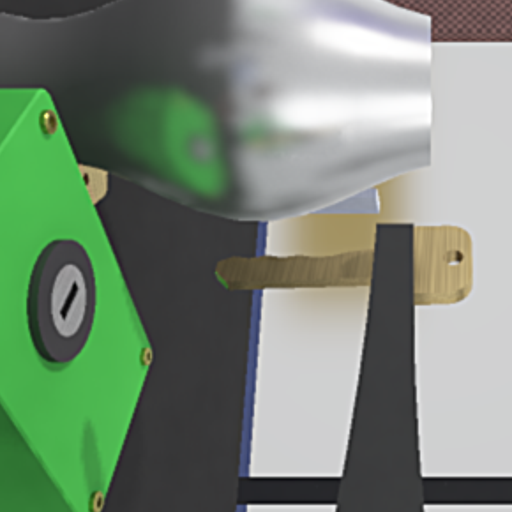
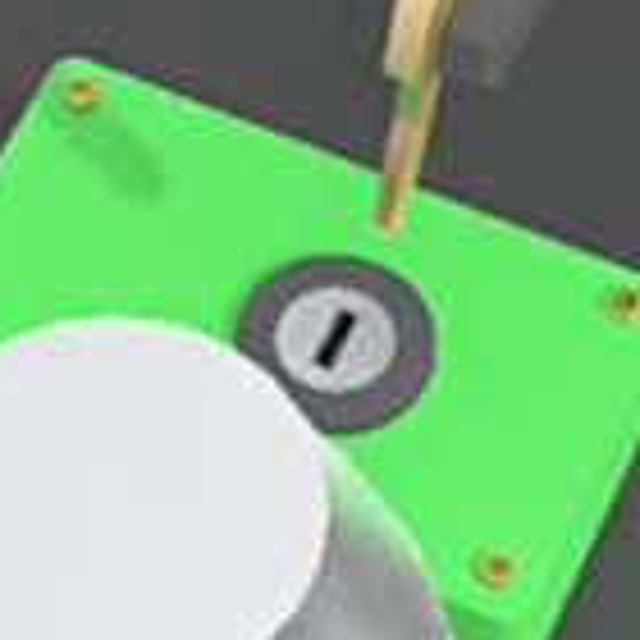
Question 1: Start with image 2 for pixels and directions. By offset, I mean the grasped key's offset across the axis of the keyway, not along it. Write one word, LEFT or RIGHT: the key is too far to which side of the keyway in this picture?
RIGHT

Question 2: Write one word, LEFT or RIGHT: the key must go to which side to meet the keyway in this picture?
LEFT

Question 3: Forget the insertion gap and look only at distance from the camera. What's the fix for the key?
Move it away from the camera.

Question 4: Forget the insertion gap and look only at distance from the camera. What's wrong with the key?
Too close to the camera.

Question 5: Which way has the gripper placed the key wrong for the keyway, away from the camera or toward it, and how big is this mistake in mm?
Toward the camera, 5 mm.

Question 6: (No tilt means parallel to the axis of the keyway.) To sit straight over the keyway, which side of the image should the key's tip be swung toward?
Right

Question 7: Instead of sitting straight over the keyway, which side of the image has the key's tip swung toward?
Left
